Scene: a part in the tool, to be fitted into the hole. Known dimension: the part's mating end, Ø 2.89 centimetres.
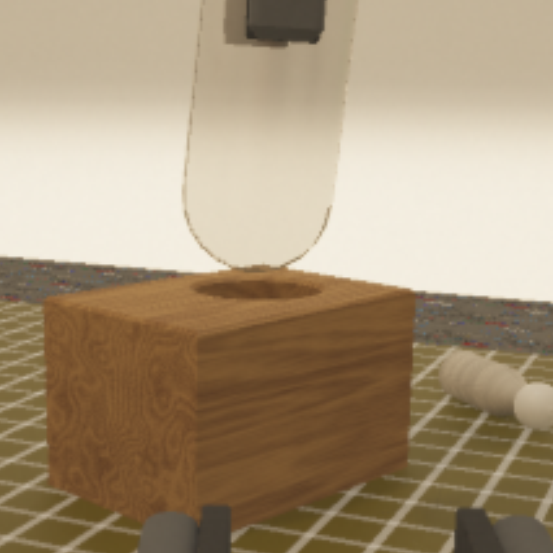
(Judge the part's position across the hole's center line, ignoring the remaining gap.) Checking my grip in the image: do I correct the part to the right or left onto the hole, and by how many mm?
Right, 2.0 mm
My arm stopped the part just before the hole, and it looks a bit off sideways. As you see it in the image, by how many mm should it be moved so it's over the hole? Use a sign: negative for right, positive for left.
-2.0 mm
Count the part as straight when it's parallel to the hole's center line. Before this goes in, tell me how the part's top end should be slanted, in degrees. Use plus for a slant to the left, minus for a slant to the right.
+6°
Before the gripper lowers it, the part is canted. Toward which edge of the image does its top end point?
Right
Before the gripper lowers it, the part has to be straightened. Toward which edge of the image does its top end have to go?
Left
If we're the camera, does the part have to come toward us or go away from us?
away from us
